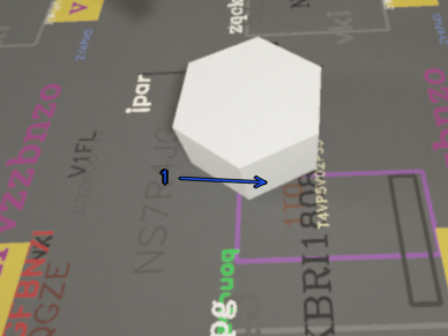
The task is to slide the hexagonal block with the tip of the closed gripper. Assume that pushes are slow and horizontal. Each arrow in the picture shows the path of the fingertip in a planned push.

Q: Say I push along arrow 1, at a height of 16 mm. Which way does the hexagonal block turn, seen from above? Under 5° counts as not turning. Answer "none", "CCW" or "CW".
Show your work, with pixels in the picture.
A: The push goes from [180, 178] to [264, 182].
In the picture, it goes mostly right.
The center of mass is at [253, 116].
The push's line passes below the center of mass.
Pushing right, below the center of mass, turns it counterclockwise.
Answer: CCW
